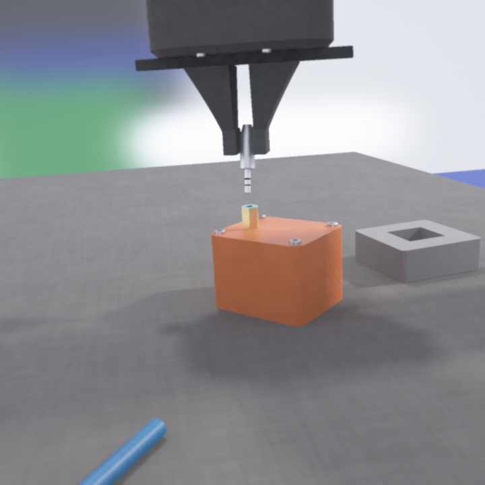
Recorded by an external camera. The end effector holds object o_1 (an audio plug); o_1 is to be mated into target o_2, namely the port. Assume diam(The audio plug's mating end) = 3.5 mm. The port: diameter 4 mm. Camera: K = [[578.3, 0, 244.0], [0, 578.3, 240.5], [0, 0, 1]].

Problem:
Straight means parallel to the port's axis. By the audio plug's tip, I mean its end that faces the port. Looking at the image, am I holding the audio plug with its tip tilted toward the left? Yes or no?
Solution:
Yes
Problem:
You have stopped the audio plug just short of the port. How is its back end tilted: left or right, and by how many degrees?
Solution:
Right, 3°
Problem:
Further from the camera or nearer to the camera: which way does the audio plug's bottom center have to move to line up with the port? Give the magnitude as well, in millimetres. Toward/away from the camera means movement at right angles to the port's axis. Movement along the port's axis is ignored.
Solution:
Hard to tell from this view: somewhere between 2.0 mm further and 14.0 mm further. I'd look again from closer, or from another side.
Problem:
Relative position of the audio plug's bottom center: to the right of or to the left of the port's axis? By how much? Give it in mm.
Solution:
0.8 mm left
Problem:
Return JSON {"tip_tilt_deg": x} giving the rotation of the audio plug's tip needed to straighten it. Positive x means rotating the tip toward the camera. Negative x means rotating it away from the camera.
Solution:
{"tip_tilt_deg": -13}
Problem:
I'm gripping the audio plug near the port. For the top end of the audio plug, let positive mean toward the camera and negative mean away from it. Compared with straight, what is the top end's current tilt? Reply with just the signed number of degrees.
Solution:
-13
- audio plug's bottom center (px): [247, 193]
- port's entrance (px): [249, 206]
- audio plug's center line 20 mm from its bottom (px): [247, 158]
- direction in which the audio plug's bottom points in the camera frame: [0.00, 1.00, 0.03]
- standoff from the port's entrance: 8.3 mm
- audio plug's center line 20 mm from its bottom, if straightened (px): [245, 158]
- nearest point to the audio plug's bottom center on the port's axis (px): [248, 192]
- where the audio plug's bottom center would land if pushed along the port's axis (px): [248, 207]
